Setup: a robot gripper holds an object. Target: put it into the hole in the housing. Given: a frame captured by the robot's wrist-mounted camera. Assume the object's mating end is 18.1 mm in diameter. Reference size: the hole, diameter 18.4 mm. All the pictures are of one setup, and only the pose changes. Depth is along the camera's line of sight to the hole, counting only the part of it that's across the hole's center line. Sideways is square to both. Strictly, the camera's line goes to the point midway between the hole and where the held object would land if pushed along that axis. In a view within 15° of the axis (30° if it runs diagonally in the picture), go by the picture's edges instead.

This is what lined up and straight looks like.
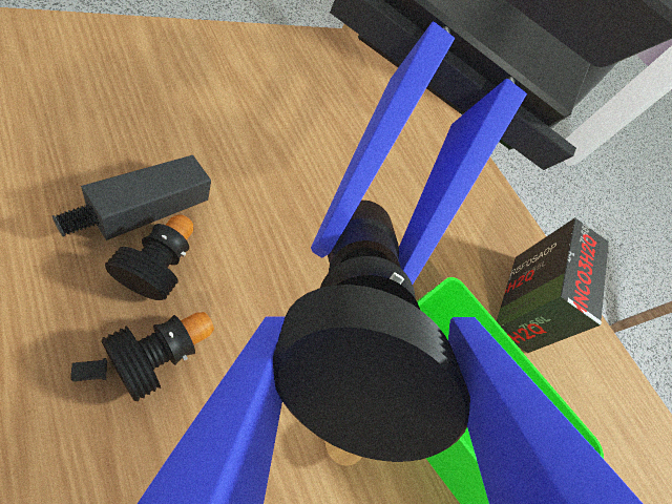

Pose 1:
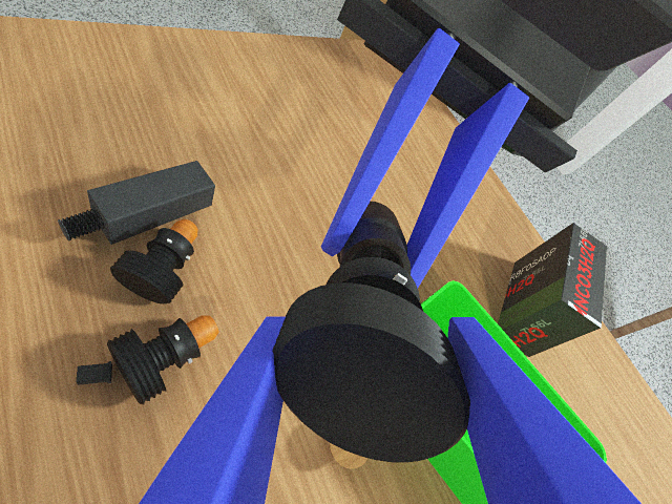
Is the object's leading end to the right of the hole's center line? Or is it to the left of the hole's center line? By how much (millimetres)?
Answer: 1.8 mm left
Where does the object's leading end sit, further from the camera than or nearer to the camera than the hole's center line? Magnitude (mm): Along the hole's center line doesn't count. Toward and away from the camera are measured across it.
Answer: 0.2 mm further
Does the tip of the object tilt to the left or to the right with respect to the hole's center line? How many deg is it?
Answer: 3° right
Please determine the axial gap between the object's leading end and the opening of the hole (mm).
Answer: 4.1

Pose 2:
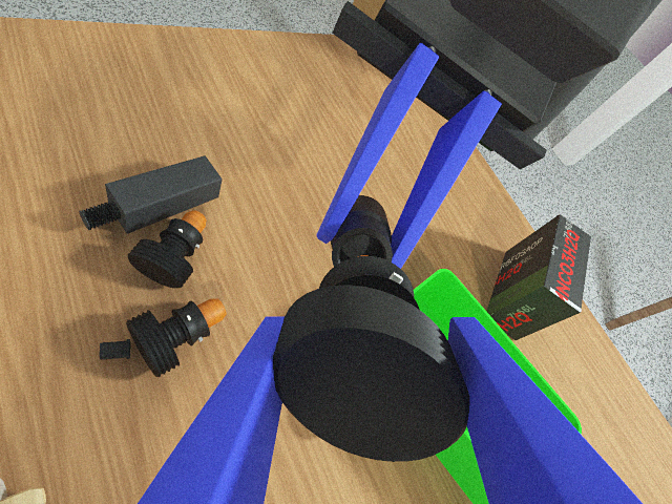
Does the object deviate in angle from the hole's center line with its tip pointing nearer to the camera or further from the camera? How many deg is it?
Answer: 0°
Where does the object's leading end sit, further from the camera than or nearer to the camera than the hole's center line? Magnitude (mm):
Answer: 4.6 mm nearer
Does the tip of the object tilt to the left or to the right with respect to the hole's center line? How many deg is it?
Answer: 0°
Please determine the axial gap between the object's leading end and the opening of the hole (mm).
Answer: 28.3

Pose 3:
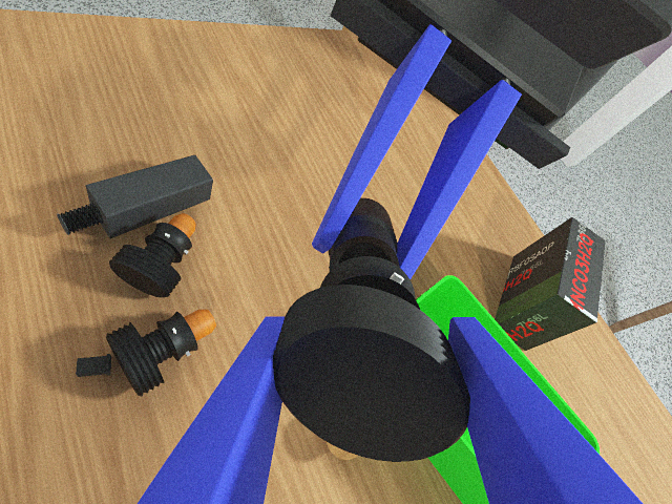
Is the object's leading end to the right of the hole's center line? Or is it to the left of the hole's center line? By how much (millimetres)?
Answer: 0.1 mm right
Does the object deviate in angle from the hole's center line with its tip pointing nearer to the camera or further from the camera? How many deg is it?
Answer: 0°
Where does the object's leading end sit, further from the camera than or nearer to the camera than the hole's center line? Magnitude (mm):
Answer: 0.1 mm nearer
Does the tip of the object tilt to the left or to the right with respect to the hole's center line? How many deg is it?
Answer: 0°
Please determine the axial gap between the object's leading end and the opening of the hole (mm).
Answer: 6.0

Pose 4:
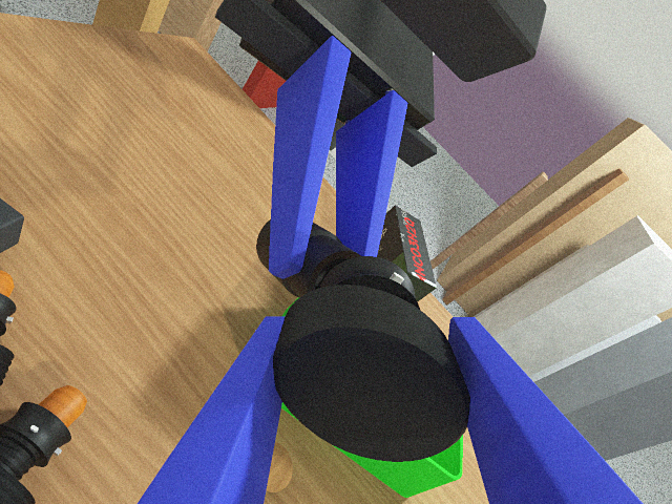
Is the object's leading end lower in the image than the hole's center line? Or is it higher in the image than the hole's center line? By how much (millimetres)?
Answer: 7.4 mm higher
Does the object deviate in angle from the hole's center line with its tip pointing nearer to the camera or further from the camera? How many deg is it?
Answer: 23° further
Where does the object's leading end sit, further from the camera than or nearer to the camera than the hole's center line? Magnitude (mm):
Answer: 3.3 mm further
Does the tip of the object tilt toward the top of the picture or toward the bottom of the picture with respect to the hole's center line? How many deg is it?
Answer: 20° up
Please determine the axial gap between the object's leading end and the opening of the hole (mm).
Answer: 3.7

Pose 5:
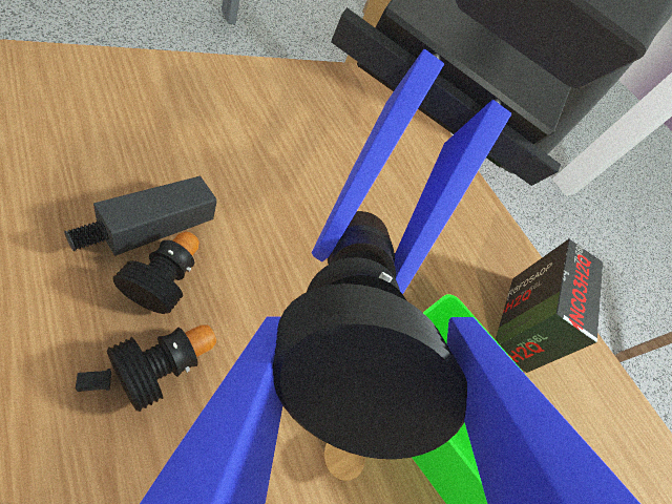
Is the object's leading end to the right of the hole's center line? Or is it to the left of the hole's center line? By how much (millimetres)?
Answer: 5.0 mm left
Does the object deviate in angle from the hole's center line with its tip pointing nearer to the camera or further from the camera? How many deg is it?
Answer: 3° nearer
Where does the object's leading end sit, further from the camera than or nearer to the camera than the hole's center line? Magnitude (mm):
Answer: 2.5 mm nearer
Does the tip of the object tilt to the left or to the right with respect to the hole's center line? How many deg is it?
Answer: 6° left
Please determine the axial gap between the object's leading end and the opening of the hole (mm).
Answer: 9.8

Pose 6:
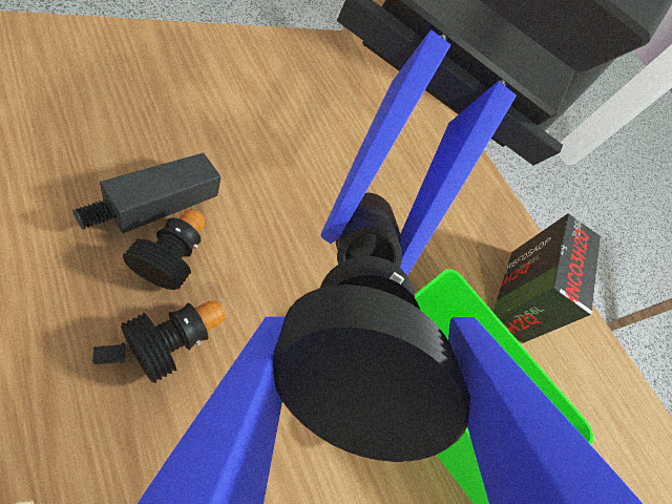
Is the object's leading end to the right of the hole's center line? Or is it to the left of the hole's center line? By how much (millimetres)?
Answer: 2.3 mm left
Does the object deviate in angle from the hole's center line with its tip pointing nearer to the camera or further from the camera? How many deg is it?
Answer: 0°
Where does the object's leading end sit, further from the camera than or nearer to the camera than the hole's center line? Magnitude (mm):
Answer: 1.0 mm nearer
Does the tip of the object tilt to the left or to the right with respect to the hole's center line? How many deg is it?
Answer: 0°
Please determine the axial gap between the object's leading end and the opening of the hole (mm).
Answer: 18.3

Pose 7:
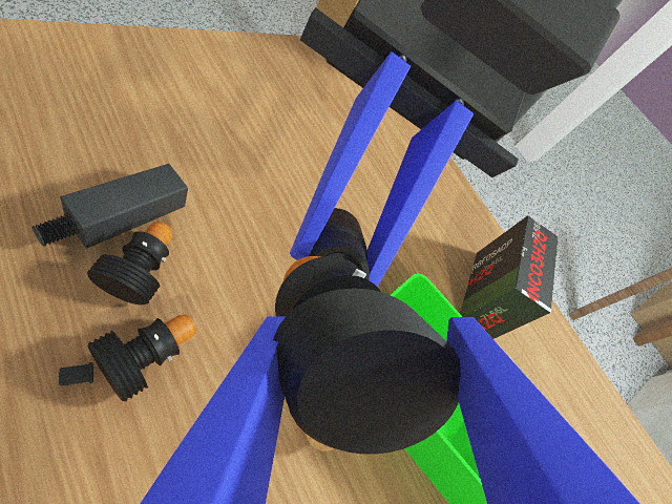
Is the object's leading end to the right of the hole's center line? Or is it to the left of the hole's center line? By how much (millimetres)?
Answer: 11.3 mm left
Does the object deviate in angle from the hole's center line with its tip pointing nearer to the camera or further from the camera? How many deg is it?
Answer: 1° nearer
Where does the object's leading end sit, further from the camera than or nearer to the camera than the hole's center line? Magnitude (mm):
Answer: 10.0 mm nearer
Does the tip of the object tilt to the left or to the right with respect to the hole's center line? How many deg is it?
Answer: 18° left
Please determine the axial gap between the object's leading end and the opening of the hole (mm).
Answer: 21.4
